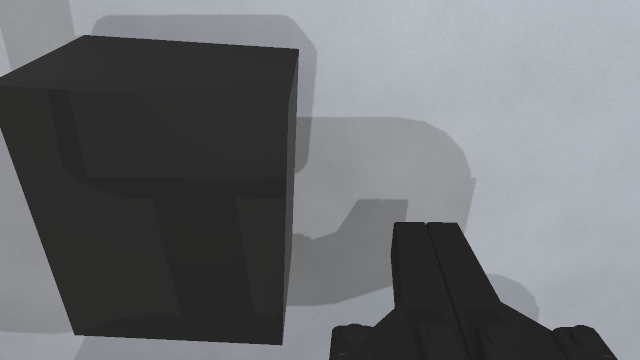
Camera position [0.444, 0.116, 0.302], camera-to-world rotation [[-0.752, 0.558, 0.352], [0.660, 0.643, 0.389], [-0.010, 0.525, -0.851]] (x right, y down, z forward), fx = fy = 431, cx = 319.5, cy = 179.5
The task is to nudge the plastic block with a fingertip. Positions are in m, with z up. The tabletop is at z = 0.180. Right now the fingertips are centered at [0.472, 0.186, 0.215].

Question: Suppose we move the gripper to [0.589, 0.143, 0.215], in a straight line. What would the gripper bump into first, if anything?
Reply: The plastic block
